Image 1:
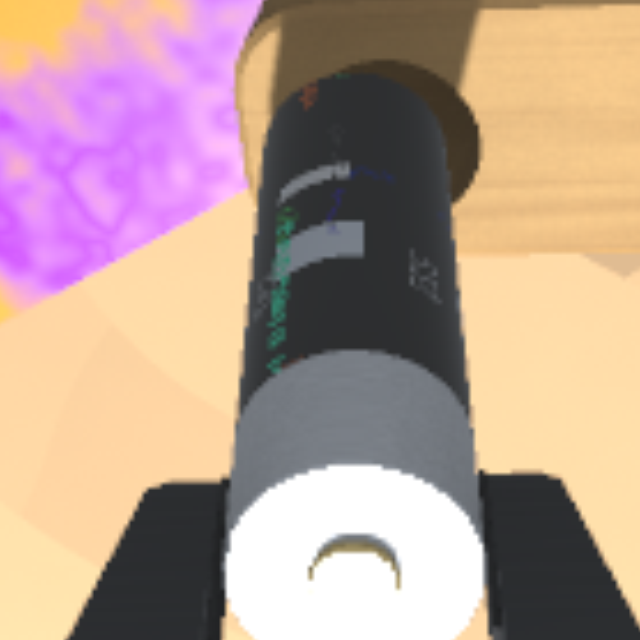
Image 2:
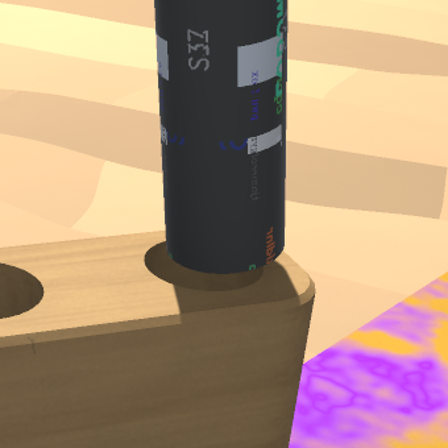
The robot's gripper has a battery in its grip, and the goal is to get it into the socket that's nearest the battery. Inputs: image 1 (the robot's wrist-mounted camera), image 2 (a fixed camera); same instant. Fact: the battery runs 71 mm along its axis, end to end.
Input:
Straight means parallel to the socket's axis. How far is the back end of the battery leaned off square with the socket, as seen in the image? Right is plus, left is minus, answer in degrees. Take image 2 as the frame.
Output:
-7°
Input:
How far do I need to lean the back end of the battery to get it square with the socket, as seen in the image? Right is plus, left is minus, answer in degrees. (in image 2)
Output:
7°
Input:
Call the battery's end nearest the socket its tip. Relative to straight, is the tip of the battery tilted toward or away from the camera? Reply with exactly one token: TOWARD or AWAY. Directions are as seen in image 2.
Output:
AWAY
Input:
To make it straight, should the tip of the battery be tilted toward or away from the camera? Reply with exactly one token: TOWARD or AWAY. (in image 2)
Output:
TOWARD
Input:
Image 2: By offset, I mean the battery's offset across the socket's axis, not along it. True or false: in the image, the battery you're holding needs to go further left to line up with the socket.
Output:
True
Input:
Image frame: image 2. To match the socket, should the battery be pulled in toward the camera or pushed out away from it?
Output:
Pulled in
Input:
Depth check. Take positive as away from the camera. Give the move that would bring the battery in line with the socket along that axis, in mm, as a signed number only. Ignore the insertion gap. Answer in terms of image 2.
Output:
-1
